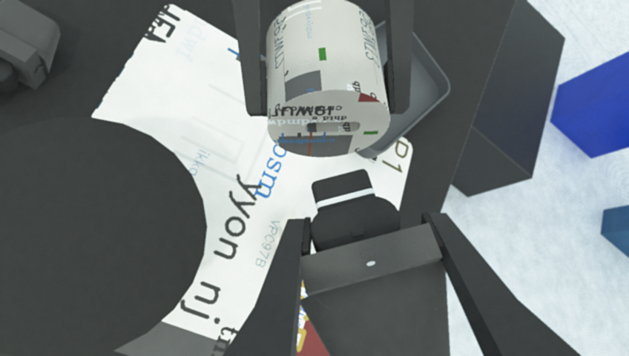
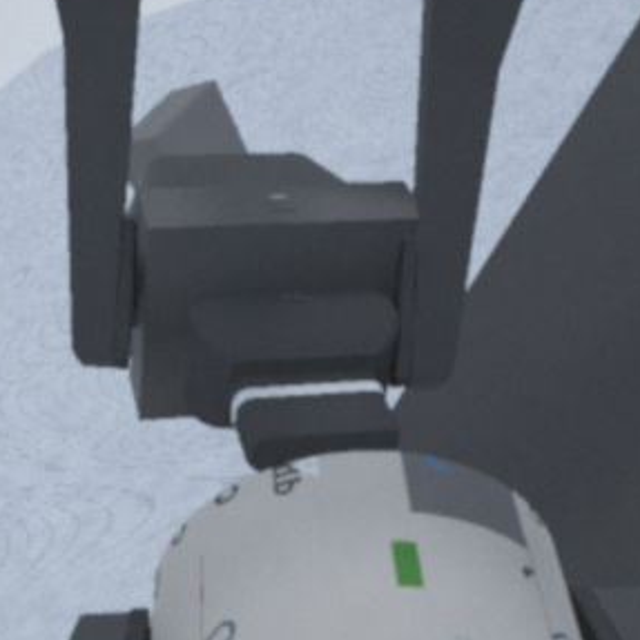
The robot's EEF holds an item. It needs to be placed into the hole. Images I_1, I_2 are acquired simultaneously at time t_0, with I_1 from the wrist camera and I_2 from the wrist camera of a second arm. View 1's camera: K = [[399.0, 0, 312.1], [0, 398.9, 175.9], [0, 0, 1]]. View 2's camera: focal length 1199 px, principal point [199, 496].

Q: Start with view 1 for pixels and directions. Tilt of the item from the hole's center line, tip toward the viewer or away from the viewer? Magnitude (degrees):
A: Toward, 1°
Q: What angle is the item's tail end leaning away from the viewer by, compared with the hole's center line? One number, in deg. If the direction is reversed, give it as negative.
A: 1
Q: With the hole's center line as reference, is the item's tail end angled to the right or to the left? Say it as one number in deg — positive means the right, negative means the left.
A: 10
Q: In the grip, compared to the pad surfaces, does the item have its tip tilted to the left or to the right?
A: Left
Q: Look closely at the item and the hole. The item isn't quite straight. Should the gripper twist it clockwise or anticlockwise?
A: clockwise
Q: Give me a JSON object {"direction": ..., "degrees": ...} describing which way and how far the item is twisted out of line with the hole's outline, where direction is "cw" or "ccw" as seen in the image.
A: {"direction": "ccw", "degrees": 8}
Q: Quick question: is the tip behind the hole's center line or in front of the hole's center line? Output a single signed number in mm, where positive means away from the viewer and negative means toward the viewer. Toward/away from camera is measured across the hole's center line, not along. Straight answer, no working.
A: -2.1
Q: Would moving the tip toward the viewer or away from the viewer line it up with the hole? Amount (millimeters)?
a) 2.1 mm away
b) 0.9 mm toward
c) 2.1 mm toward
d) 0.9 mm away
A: a
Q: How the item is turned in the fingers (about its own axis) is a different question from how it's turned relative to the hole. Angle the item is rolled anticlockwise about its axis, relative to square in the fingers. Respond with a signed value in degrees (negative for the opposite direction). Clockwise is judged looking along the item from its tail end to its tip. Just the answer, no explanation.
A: 1
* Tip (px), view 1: [338, 178]
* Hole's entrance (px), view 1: [332, 127]
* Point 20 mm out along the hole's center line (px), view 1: [336, 166]
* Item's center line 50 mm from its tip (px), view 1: [374, 297]
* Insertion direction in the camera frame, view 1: [-0.06, -0.90, 0.43]
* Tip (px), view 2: [325, 451]
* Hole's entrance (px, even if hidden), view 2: [340, 594]
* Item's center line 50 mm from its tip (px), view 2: [255, 270]
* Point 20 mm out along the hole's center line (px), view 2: [329, 492]
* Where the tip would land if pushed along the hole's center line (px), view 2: [340, 584]
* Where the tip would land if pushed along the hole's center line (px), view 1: [333, 124]
